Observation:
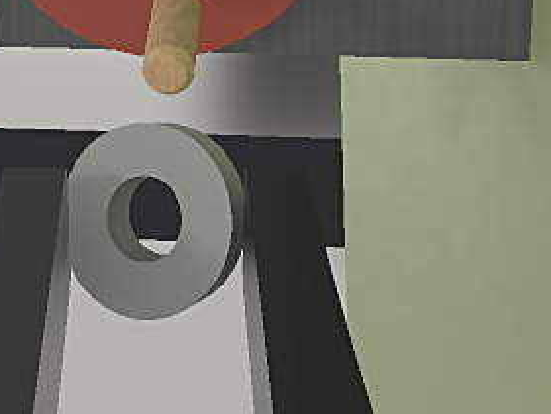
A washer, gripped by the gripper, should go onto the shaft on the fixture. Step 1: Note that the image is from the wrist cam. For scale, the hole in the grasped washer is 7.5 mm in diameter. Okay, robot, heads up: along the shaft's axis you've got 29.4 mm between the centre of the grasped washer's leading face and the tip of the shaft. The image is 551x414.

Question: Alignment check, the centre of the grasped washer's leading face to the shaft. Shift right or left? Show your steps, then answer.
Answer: Leading end at (164, 213), shaft at (168, 74)
Gap along the axis ≈ 29.4 mm
Pushed straight on, it lands at (179, 74)
Its miss has a component of 10.8 px right
Scale that way ≈ 7.91 px/mm
Offset = 10.8 / 7.91 = 1.4 mm
Final answer: left
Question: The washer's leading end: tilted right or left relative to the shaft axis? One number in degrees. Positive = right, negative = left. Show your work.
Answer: Leading end at (164, 213)
10 mm back along its center line: (133, 221)
If it were straight, that would be at (158, 278)
The difference has a component of 30.8 px left
At about 10.9 px/mm, that's 30.8 / 10.9 = 2.8 mm
Its rear end leans asin(2.8 / 10) = 16° that way, so its leading end points right
Final answer: 16
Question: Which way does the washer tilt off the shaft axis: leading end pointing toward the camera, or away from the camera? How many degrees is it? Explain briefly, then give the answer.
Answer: Leading end at (164, 213)
10 mm back along its center line: (133, 221)
If it were straight, that would be at (158, 278)
The difference has a component of 43.1 px toward the camera
At about 9.89 px/mm, that's 43.1 / 9.89 = 4.4 mm
Its rear end leans asin(4.4 / 10) = 26° that way, so its leading end points away from the camera
Final answer: 26° away
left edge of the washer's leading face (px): (85, 199)
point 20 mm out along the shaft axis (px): (157, 160)
